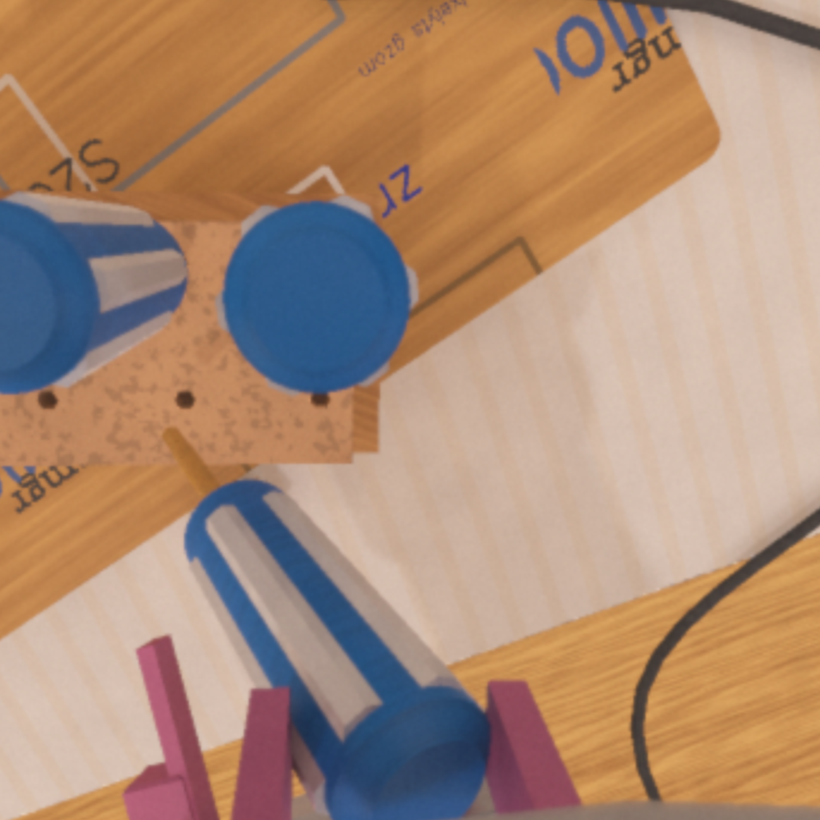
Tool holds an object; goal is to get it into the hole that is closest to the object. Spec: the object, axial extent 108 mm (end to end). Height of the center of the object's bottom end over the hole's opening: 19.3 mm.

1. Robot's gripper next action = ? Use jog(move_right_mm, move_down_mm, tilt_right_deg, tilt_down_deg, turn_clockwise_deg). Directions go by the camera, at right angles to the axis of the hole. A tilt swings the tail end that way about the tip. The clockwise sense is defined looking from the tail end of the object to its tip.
jog(0.0, -3.6, -24, -7, -1)
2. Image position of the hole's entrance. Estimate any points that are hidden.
(185, 399)
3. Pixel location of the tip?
(171, 434)
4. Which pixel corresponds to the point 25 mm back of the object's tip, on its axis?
(203, 479)
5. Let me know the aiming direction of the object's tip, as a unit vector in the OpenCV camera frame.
[-0.45, -0.39, 0.81]
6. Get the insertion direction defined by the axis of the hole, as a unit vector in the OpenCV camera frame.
[-0.05, -0.31, 0.95]
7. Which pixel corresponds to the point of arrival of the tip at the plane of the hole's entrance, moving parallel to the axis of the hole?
(186, 414)
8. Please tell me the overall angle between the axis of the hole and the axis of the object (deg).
25°
